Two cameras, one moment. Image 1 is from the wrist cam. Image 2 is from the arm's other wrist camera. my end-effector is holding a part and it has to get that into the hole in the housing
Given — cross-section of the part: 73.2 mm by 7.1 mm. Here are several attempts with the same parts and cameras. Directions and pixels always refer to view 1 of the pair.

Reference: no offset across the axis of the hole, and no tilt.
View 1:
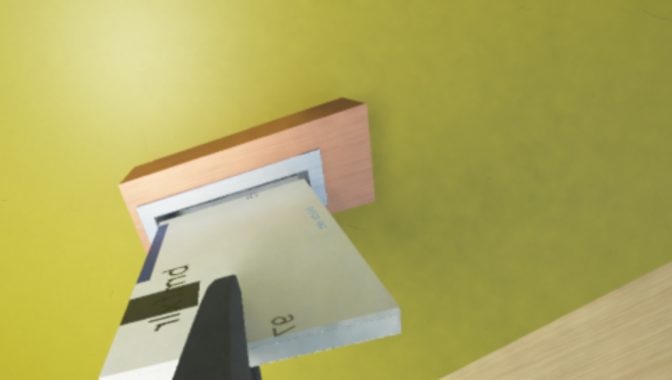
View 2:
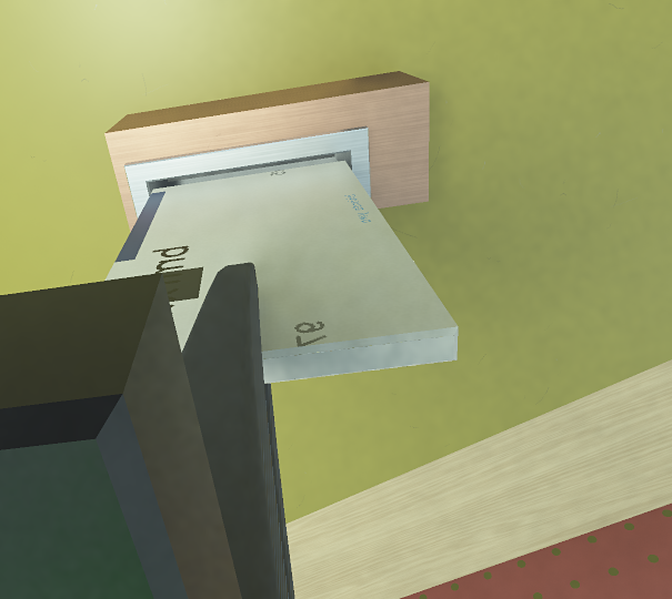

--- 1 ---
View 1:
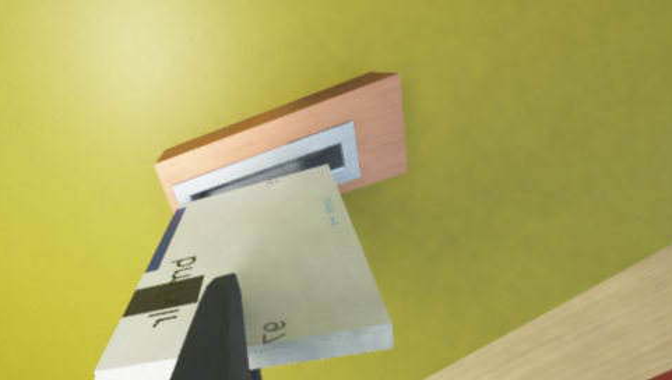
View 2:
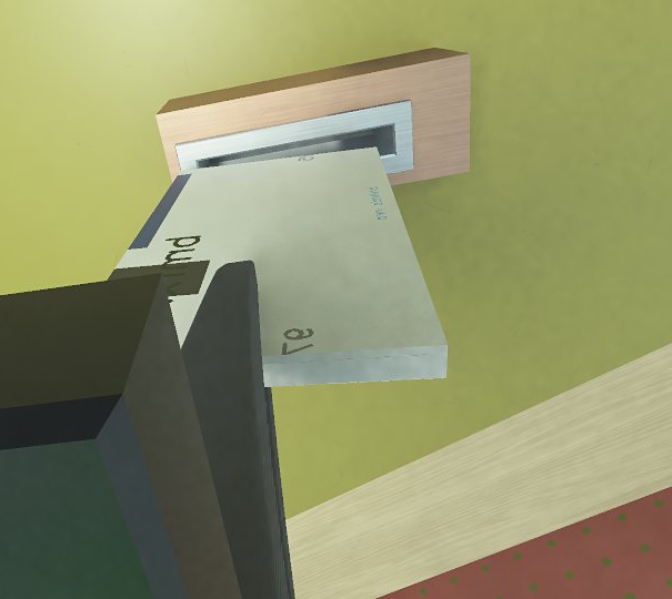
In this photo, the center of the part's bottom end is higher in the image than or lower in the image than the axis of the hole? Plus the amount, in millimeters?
1.7 mm lower
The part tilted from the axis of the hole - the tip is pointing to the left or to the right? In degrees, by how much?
6° right
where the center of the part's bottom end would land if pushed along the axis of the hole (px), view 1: [249, 185]

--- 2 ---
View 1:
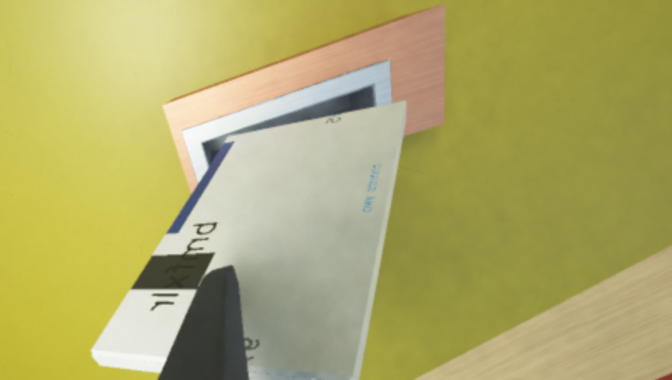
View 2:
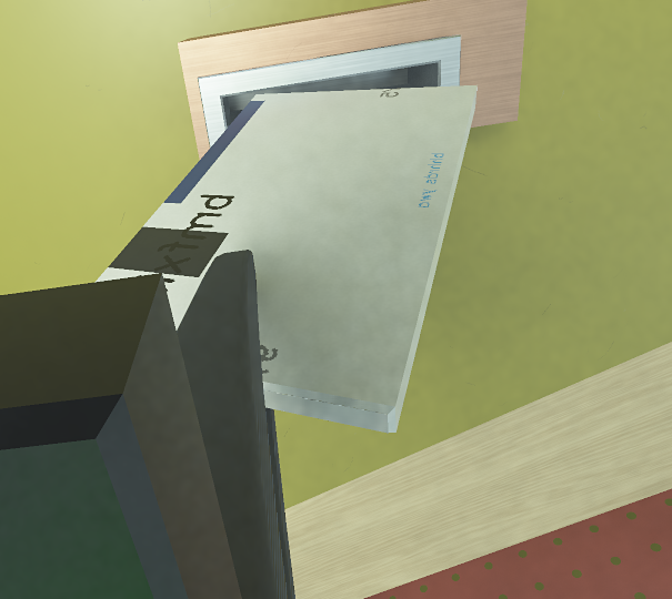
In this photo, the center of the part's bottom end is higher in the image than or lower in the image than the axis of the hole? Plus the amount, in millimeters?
2.3 mm higher
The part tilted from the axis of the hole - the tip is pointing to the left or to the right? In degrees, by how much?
19° right
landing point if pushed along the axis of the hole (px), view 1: [303, 123]

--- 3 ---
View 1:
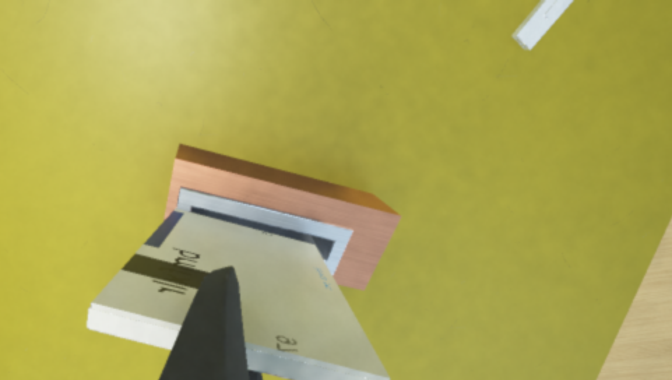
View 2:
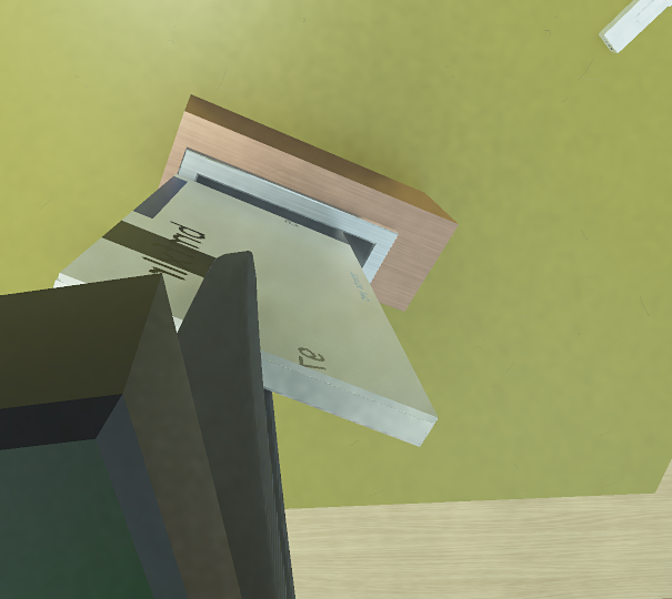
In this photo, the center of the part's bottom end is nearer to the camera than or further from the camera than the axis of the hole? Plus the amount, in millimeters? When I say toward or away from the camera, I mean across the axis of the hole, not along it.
5.9 mm nearer
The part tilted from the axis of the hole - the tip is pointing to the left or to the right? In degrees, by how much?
3° right
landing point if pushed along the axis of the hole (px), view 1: [242, 229]
